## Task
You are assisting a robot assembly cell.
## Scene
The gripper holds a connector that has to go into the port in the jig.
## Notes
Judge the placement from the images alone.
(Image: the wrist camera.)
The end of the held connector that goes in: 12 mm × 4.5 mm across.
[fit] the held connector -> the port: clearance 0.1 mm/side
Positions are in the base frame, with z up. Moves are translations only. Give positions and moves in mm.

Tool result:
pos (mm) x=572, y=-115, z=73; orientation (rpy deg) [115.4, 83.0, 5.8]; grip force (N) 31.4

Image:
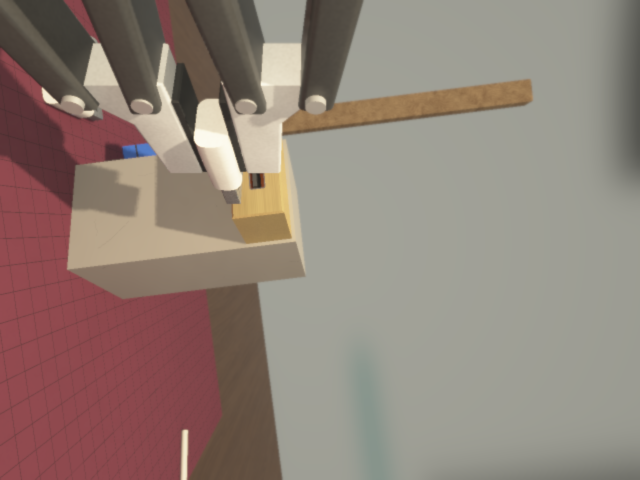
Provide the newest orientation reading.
[115.4, 83.0, 5.8]

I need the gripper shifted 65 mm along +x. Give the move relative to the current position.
x=65, y=0, z=0
